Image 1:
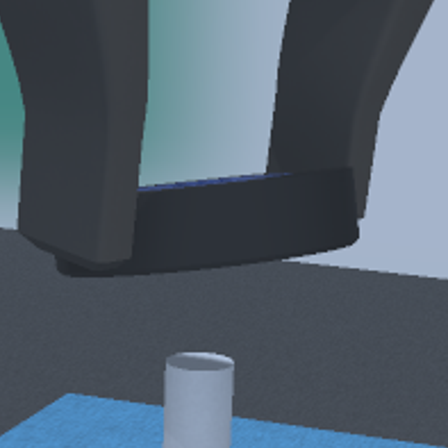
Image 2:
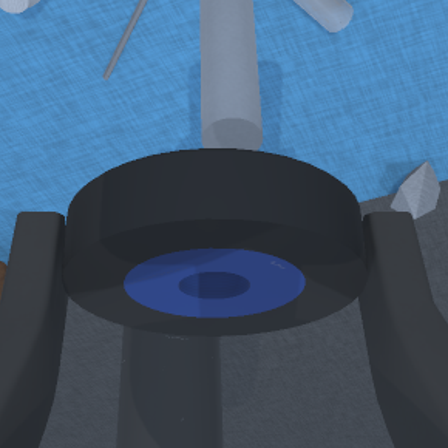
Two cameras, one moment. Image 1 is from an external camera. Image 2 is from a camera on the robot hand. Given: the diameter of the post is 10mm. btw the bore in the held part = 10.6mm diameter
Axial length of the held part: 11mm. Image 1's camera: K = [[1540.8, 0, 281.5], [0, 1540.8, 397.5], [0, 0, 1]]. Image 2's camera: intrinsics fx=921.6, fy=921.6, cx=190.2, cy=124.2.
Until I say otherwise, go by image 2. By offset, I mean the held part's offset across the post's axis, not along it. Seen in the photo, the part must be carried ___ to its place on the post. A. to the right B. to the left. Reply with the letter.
A
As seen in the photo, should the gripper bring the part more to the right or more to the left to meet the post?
It should bring it more to the right.
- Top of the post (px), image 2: (232, 139)
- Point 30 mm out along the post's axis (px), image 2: (239, 297)
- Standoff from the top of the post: 15 mm
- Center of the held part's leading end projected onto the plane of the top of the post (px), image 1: (205, 354)
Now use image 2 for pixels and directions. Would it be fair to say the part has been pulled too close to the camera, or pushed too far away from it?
pushed
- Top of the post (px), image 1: (199, 361)
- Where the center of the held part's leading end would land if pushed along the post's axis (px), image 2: (211, 147)
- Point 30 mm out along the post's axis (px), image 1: (207, 156)
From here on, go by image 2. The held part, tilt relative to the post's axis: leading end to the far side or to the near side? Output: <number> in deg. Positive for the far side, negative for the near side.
-11.7
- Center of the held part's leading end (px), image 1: (209, 257)
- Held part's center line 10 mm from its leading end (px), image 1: (201, 188)
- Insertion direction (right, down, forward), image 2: [0.00, -0.72, 0.69]
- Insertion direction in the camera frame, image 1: [-0.05, 0.95, 0.29]
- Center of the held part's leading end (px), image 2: (213, 219)
